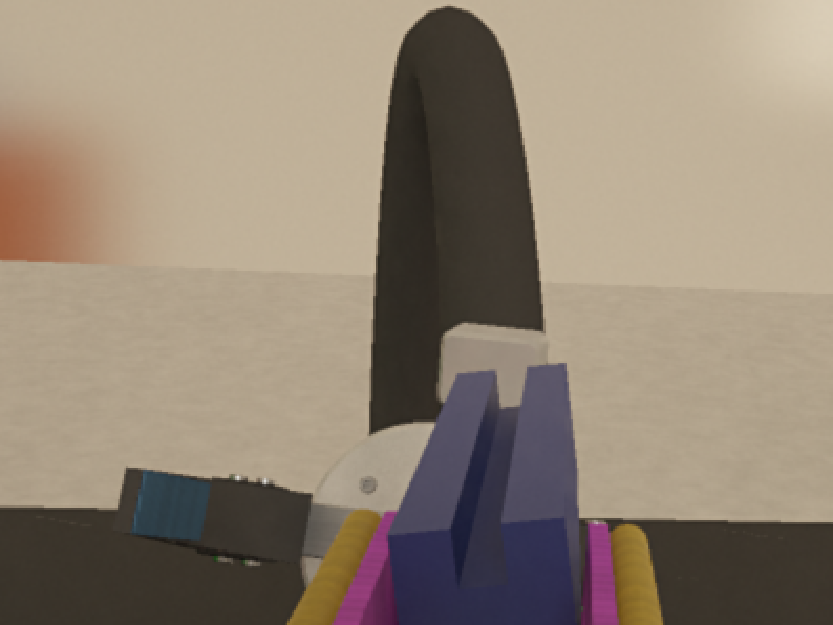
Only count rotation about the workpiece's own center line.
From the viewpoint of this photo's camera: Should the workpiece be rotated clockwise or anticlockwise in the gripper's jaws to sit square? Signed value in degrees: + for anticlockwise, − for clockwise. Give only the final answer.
-10

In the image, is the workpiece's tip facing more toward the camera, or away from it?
Away
